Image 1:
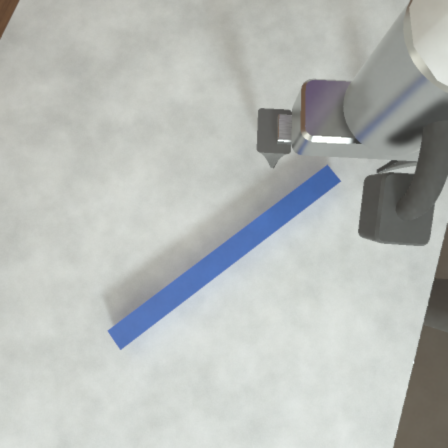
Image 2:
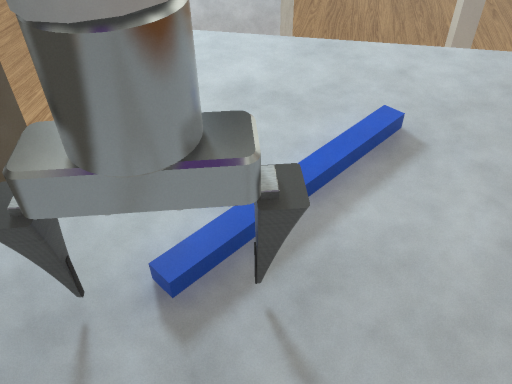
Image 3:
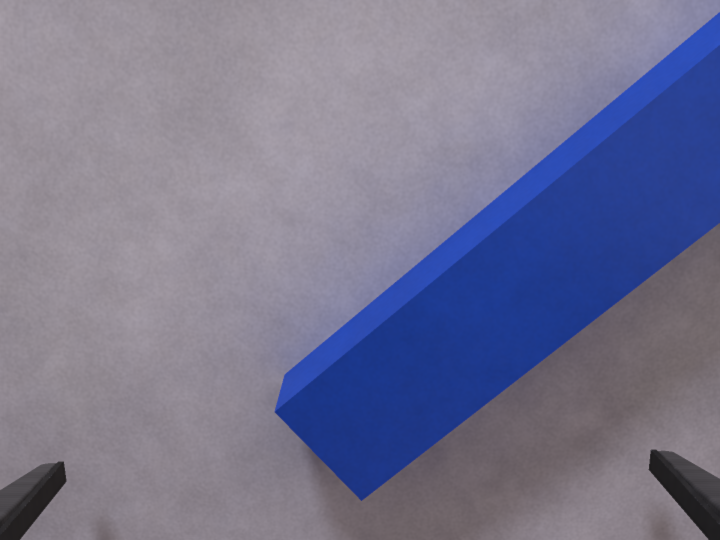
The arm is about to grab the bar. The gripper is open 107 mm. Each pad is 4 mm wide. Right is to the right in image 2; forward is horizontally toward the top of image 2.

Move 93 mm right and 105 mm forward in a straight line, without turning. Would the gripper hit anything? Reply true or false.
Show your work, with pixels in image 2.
Path of the gripper's tip: (170, 288) to (304, 179)
Height above the table: 8 mm to 8 mm
Nothing is in the way.
Answer: false
